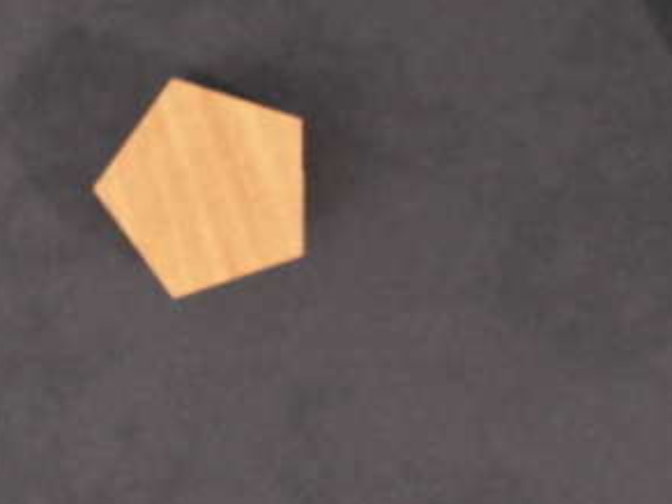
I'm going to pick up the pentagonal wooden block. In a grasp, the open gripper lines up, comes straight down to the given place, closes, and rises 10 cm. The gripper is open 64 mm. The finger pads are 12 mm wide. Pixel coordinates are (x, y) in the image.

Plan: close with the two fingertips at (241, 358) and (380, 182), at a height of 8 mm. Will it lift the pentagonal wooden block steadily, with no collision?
No
